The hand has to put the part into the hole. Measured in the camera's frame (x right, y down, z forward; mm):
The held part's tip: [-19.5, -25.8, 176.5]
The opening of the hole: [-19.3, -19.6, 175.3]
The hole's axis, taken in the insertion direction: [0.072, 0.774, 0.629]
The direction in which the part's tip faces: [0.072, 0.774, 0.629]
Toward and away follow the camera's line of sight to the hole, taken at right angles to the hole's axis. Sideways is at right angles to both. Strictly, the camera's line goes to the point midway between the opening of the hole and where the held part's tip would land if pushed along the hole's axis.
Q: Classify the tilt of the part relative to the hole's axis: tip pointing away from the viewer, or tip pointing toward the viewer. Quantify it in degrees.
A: 0 degrees
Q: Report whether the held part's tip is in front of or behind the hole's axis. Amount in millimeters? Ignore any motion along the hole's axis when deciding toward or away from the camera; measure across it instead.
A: 5 mm behind
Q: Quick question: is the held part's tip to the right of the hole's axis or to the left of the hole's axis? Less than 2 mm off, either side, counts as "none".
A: none
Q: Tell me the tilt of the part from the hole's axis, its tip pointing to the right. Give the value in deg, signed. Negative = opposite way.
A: 0
